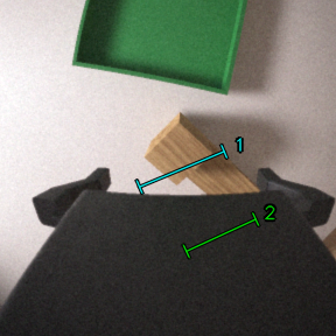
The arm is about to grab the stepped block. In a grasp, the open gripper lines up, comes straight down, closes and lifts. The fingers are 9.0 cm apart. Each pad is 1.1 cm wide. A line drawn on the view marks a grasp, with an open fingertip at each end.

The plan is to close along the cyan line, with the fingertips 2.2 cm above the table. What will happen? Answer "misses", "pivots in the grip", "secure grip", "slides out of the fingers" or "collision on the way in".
slides out of the fingers
